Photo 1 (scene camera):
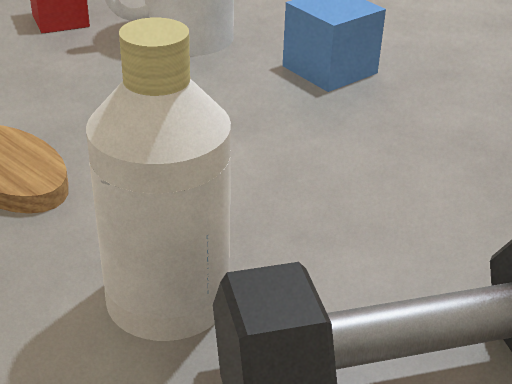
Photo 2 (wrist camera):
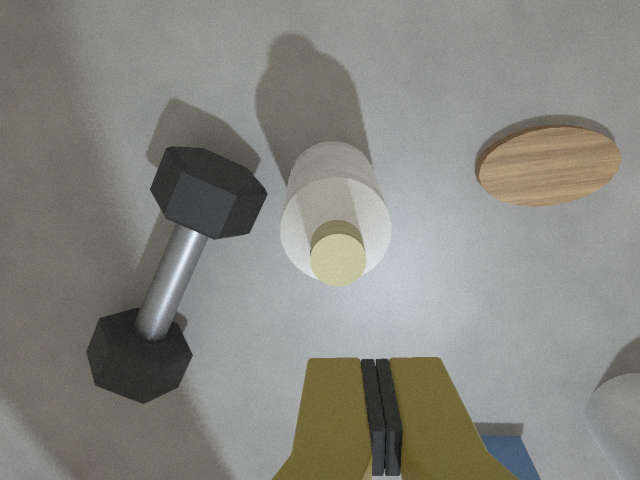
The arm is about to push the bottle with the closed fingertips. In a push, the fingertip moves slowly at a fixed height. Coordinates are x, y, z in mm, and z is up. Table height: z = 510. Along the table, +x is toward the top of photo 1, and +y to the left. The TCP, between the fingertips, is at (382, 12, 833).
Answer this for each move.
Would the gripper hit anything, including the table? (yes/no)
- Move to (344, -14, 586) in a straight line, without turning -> no
